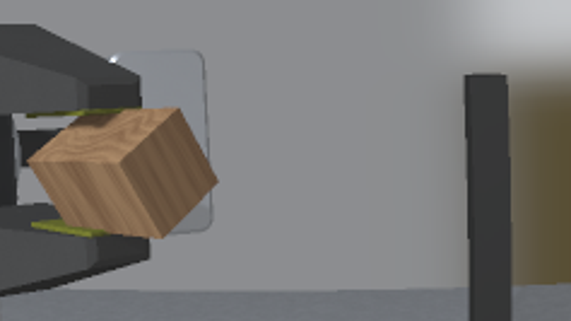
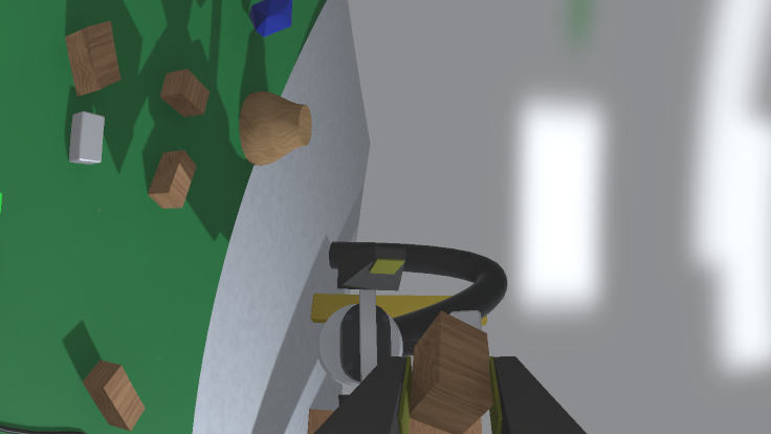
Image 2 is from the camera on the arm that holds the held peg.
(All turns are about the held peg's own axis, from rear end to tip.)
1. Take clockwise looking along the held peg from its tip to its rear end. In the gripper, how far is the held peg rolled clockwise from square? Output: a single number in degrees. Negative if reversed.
-32

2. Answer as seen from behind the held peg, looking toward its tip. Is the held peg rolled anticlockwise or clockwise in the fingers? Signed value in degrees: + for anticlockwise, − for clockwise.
-32

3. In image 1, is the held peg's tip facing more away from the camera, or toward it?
toward

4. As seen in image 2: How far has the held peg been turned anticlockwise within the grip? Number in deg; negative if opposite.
-32
